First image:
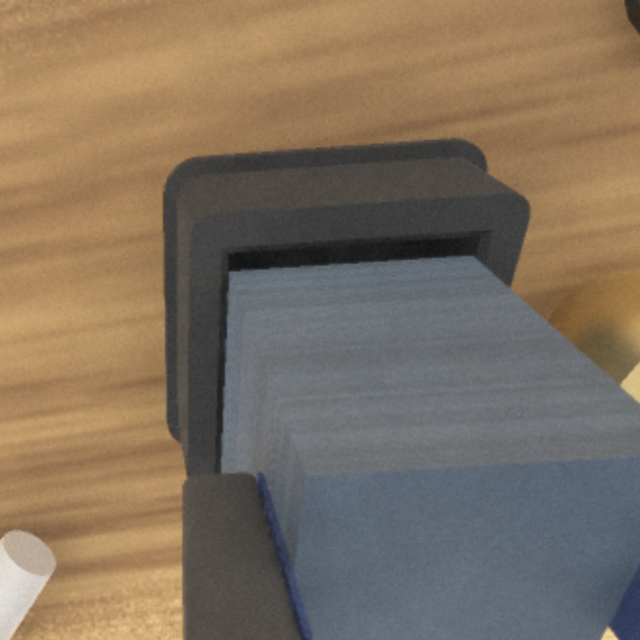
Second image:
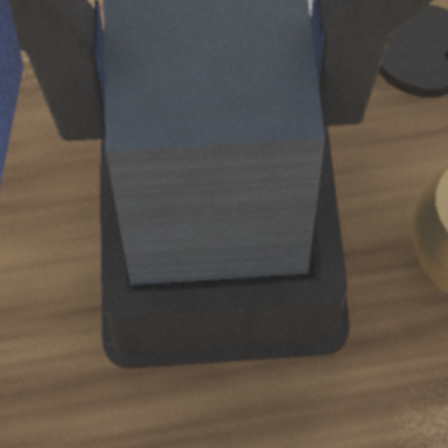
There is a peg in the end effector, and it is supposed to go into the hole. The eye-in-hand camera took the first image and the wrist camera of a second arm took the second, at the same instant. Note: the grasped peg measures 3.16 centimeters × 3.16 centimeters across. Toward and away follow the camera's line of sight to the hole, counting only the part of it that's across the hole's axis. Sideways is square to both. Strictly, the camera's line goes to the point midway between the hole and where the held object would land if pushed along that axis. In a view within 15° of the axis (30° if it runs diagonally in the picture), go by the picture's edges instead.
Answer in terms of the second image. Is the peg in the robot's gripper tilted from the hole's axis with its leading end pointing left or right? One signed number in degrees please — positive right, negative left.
0.0

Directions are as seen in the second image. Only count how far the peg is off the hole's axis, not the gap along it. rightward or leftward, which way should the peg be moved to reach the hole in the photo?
rightward

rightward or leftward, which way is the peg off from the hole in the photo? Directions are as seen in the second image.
leftward

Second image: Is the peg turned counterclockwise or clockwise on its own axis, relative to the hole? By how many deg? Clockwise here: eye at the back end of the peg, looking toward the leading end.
clockwise, 0.1 degrees

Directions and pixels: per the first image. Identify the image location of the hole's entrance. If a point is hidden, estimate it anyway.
(339, 365)

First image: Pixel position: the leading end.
(334, 376)

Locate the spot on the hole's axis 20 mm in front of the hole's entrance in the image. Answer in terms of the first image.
(377, 435)

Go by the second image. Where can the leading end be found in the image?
(214, 199)

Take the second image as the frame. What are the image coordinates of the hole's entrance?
(219, 199)

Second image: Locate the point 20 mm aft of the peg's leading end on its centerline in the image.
(212, 146)

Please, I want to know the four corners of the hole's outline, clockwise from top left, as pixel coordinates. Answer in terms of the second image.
(128, 127), (299, 117), (316, 276), (132, 287)

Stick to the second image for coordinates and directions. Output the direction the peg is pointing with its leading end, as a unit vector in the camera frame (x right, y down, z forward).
[-0.01, 0.51, 0.86]

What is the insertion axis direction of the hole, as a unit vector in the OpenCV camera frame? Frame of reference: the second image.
[-0.01, 0.51, 0.86]

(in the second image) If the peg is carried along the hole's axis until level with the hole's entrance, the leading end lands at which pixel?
(214, 203)

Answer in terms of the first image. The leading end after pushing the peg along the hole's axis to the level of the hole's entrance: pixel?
(331, 371)
